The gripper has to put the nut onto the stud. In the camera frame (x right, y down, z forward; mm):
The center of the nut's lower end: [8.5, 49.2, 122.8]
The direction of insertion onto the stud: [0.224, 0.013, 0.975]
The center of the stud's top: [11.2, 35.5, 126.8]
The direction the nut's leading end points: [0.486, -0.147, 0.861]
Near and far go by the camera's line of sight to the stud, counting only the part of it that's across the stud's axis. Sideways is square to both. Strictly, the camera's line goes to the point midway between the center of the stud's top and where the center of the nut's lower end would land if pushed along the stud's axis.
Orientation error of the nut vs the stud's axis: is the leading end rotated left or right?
Right

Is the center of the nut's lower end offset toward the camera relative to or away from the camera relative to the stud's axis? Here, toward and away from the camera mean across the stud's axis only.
Away

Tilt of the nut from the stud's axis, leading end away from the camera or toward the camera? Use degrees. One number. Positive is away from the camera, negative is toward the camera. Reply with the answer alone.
-15
